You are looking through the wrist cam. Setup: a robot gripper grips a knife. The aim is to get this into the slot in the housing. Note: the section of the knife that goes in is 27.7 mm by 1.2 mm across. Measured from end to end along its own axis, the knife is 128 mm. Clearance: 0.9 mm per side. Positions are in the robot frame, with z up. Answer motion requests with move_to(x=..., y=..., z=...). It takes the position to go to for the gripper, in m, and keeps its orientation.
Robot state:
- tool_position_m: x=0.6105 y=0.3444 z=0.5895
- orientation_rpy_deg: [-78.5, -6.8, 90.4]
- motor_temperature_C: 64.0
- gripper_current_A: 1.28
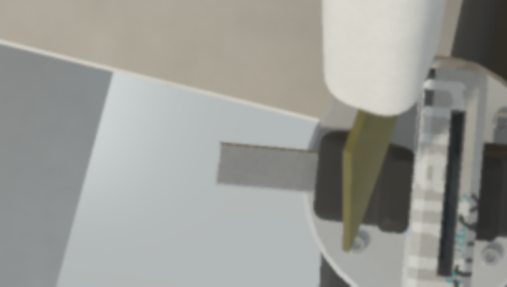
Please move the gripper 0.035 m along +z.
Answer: move_to(x=0.6105, y=0.3444, z=0.6245)
